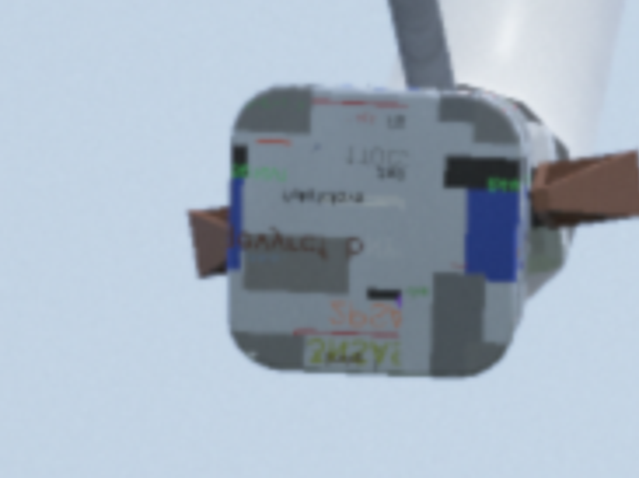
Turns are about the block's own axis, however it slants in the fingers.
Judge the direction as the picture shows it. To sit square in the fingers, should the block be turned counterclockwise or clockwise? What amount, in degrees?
10.7 deg counterclockwise
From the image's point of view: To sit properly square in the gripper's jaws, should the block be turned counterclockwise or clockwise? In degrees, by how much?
10.7 deg counterclockwise
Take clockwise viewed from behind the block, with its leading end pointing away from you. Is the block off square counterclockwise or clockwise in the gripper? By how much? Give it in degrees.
10.7 deg counterclockwise
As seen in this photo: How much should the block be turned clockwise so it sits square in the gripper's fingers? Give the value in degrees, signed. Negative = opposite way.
-10.7
